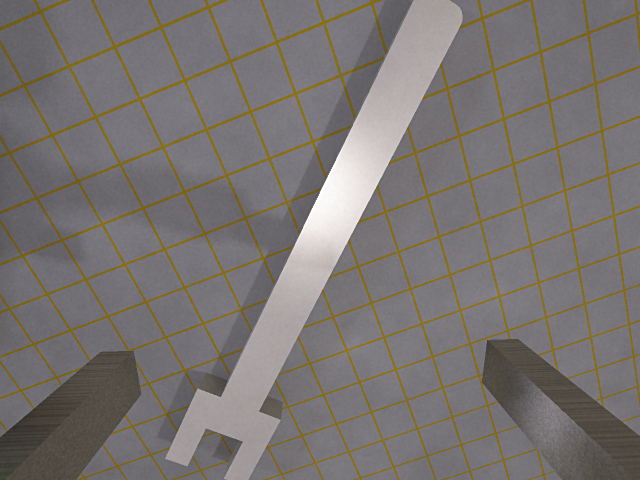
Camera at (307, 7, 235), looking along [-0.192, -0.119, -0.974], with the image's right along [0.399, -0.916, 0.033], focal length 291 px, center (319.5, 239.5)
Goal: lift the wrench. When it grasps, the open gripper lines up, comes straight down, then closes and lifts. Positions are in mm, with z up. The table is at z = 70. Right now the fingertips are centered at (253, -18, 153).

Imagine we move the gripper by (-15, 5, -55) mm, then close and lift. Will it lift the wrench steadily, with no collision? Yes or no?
No

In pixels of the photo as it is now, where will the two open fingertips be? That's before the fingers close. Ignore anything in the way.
(184, 320) and (398, 314)

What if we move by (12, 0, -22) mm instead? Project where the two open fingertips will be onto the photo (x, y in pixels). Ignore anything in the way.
(181, 306) and (465, 299)

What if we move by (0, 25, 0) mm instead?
(59, 344) and (416, 333)

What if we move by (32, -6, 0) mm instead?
(189, 289) and (551, 280)

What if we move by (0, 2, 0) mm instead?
(133, 368) and (477, 357)
